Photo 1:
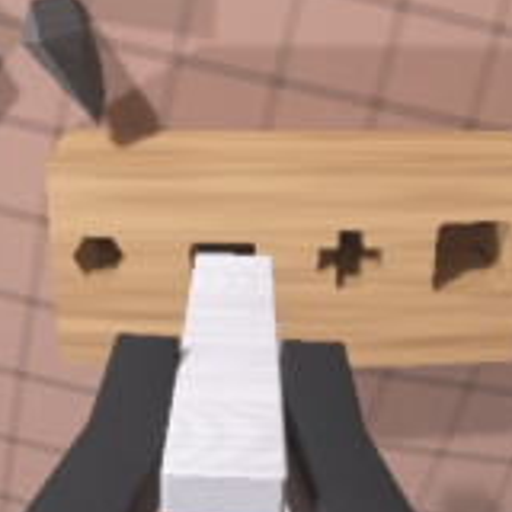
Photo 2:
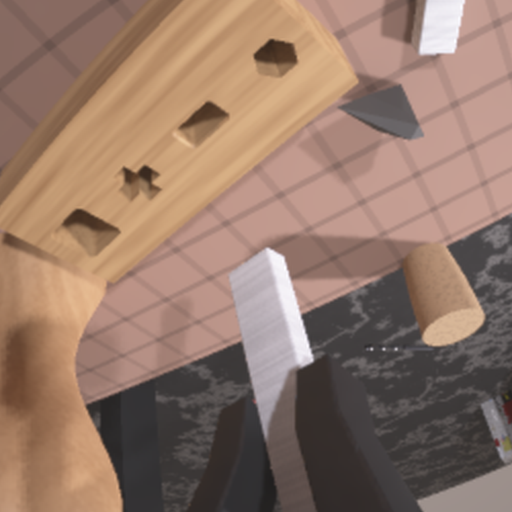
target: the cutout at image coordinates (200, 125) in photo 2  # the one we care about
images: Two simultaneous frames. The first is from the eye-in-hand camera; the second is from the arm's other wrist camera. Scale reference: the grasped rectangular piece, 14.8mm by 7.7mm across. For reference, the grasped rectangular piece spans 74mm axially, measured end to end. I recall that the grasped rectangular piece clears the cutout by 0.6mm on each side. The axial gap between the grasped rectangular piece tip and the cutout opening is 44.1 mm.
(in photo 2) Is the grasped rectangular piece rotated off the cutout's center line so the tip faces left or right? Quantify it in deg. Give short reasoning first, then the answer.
Tip at [255, 264]
30 mm back along its center line: [279, 361]
If it were straight, that would be at [272, 358]
The difference has a component of 6.8 px right
At about 4.07 px/mm, that's 6.8 / 4.07 = 1.7 mm
Its back end leans asin(1.7 / 30) = 3° that way, so its tip points left
=> left, 3°
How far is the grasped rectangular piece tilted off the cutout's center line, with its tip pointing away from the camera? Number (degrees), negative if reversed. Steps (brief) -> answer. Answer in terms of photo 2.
Tip at [255, 264]
30 mm back along its center line: [279, 361]
If it were straight, that would be at [272, 358]
The difference has a component of 3.9 px away from the camera
At about 1.91 px/mm, that's 3.9 / 1.91 = 2.0 mm
Its back end leans asin(2.0 / 30) = 4° that way, so its tip points towards the camera
=> -4
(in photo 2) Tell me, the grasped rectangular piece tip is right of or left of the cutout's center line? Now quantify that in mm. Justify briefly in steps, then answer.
Tip at [255, 264], cutout at [200, 125]
Gap along the axis ≈ 44.1 mm
Pushed straight in, it lands at [237, 160]
Its miss has a component of 30.9 px right
Scale that way ≈ 3.11 px/mm
Offset = 30.9 / 3.11 = 9.9 mm
=> right, 9.9 mm
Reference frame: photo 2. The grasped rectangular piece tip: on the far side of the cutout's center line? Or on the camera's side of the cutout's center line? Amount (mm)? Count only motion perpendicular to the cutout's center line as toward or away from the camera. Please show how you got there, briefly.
Photo 2: tip at [255, 264], cutout at [200, 125]
Photo 1: tip at [233, 272], cutout at [224, 260]
Let g be the gap along the axis, d the offset away from photo 2's camera, and s the offset to the right in photo 2
s ≈ 9.9 mm
In photo 2 it looks 39.3 mm out along the axis: 0.6 g + 0.8 d - 0.04 s = 39.3
In photo 1 it looks 2.2 mm out along the axis: 0.44 g - 0.72 d - 0.54 s = 2.2
Solving: g = 44.2 mm, d = 16.5 mm
=> far side, 16.5 mm
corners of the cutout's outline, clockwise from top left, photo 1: [192, 244], [256, 245], [256, 276], [193, 275]
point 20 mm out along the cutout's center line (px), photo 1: [222, 298]
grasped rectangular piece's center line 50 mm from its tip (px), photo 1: [228, 399]
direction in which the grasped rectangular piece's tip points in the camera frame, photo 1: [0.03, -0.14, 0.99]
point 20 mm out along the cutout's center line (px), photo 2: [205, 167]
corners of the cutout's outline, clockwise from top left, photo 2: [173, 133], [208, 101], [228, 116], [194, 147]
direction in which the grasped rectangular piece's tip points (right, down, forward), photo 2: [-0.23, -0.74, 0.63]
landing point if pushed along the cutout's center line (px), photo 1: [236, 190]
